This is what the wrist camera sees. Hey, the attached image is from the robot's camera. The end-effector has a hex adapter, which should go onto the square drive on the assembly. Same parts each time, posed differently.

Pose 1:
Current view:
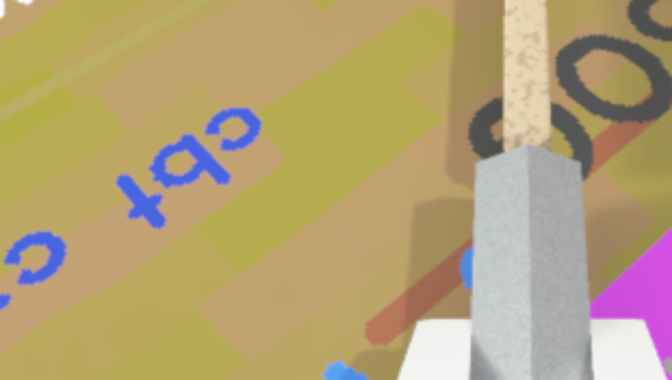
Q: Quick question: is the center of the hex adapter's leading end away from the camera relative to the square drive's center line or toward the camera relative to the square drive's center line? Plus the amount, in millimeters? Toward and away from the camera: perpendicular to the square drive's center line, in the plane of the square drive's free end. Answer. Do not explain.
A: 0.0 mm

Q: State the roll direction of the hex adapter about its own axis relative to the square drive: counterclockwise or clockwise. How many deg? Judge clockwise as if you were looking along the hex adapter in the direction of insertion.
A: 0 degrees

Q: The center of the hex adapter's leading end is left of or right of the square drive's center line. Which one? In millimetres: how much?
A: 0.0 mm
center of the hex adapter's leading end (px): [528, 180]
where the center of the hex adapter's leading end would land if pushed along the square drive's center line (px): [528, 156]

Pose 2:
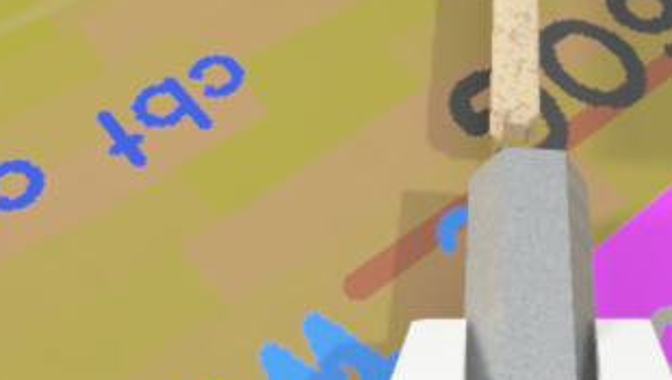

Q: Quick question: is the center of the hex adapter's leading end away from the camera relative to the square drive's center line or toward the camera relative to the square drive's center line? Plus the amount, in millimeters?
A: 1.5 mm toward

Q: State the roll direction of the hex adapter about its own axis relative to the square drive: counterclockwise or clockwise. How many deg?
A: 31 degrees counterclockwise

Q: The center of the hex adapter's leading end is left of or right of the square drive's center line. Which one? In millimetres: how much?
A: 1.9 mm right
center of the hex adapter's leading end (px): [528, 180]
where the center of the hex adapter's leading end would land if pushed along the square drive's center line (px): [528, 124]

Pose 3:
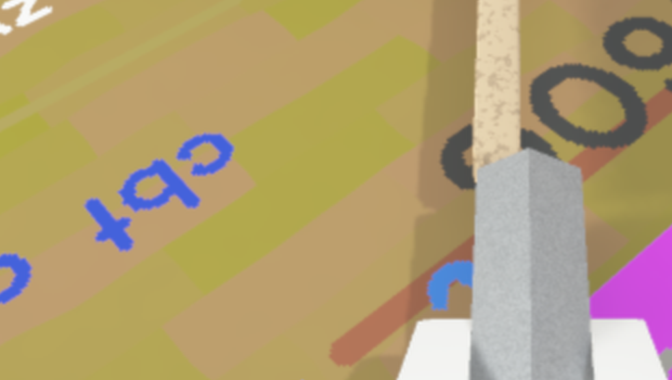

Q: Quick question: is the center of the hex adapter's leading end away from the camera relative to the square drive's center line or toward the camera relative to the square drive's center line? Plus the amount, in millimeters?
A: 0.2 mm away

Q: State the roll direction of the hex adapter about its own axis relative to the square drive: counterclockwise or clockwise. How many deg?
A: 0 degrees

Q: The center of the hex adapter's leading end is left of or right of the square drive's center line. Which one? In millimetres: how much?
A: 4.3 mm right
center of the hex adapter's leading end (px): [529, 187]
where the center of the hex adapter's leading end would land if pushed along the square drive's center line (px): [529, 177]

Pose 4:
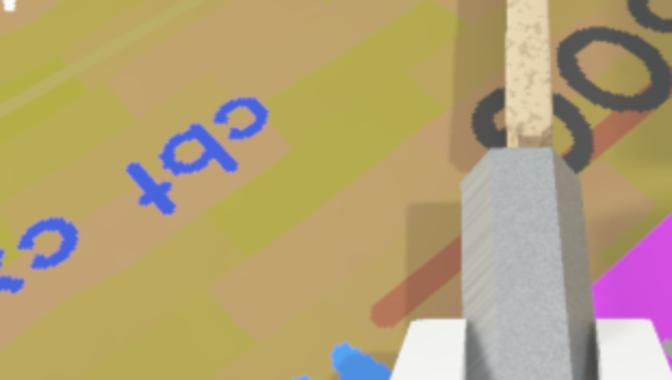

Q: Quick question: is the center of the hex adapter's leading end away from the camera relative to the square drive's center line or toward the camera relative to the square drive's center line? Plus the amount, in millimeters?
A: 1.8 mm toward

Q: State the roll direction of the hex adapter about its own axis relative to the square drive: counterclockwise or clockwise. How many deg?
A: 31 degrees clockwise

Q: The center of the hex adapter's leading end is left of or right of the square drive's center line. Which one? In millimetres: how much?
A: 1.3 mm left
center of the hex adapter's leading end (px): [520, 178]
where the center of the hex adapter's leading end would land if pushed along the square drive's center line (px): [520, 135]
